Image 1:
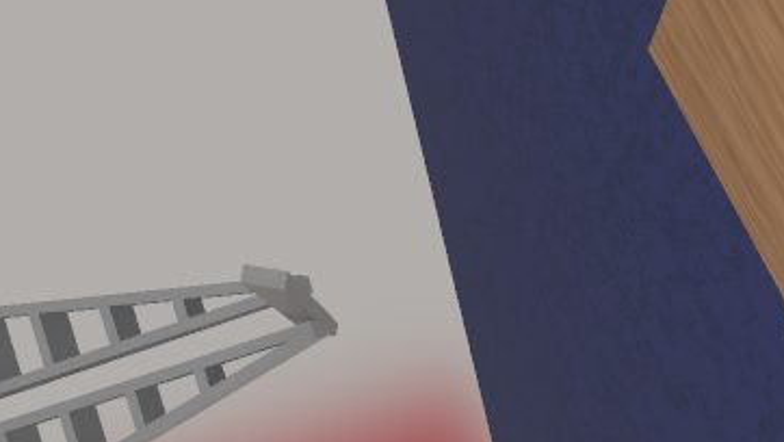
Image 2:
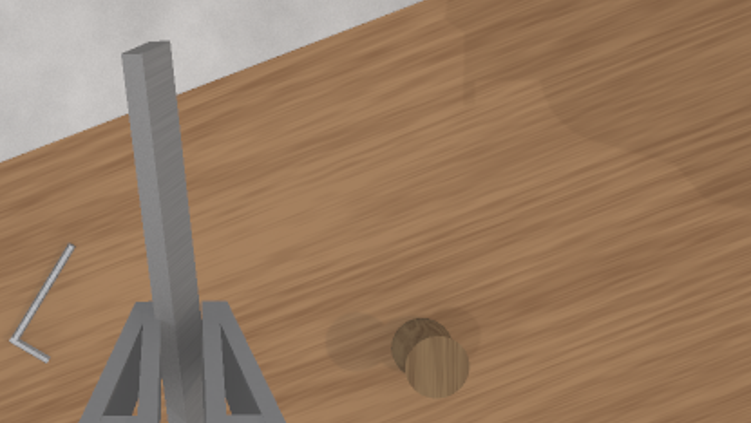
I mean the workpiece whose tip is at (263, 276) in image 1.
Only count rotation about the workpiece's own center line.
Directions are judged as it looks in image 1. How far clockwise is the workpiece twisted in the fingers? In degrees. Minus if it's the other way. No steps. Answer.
28
